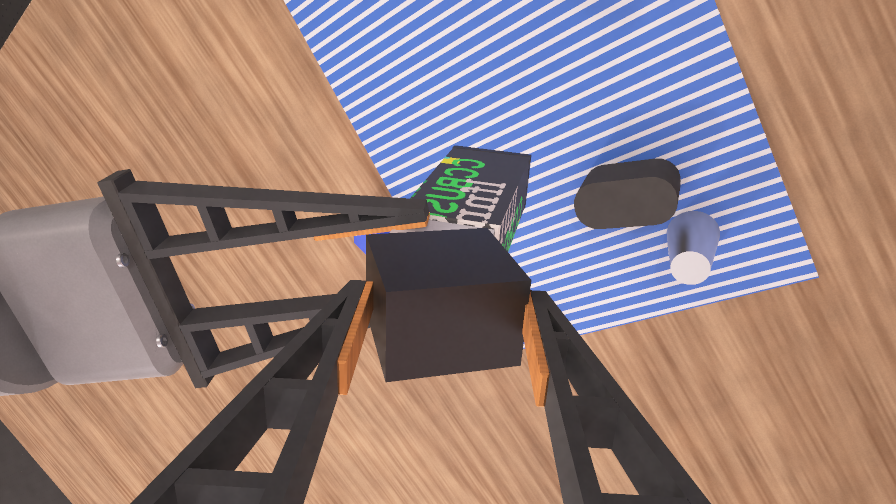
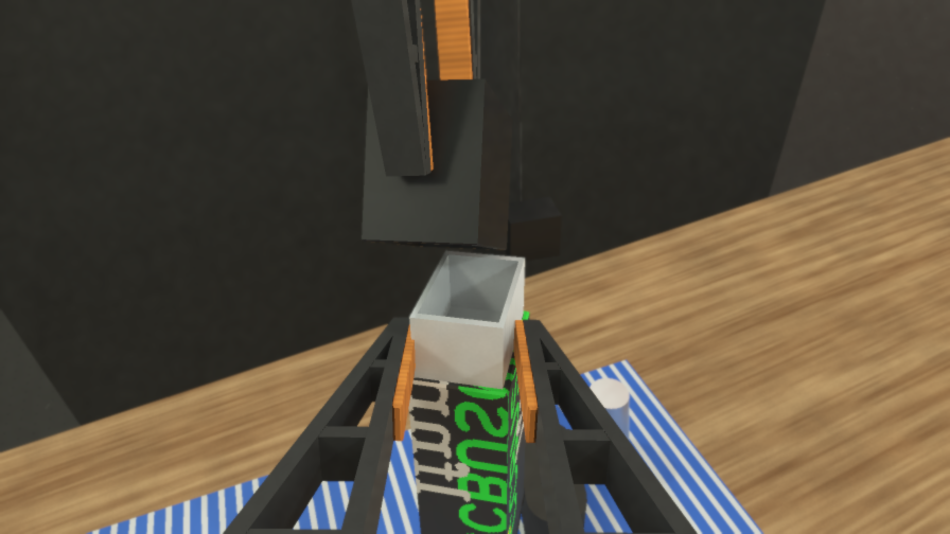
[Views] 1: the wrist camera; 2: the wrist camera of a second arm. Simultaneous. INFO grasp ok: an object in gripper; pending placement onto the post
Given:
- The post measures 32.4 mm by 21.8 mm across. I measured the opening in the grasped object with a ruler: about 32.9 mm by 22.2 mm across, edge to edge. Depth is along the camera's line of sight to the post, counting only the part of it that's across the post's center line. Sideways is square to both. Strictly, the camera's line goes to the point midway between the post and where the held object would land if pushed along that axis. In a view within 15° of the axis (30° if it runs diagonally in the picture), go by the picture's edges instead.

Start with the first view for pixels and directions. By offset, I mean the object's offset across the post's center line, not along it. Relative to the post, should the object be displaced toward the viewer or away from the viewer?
Away from the viewer

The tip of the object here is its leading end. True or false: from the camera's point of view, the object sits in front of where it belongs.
True

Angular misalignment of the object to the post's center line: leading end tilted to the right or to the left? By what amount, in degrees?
Left, 25°

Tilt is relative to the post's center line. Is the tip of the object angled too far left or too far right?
Too far left

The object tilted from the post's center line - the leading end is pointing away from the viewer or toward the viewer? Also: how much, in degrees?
Away, 16°

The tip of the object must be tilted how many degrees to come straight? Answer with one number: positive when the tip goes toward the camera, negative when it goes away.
+16°

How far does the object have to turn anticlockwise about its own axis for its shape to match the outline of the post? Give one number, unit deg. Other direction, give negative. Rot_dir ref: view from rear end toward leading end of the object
0
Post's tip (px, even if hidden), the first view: [433, 275]
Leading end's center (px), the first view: [426, 270]
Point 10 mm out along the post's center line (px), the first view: [424, 290]
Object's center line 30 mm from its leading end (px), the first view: [453, 321]
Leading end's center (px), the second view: [441, 245]
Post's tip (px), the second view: [471, 285]
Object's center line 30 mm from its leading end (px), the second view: [446, 122]
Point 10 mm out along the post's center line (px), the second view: [470, 250]
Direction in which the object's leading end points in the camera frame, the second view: [-0.04, 1.00, 0.01]
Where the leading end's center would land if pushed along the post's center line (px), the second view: [443, 281]
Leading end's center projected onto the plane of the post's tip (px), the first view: [435, 255]
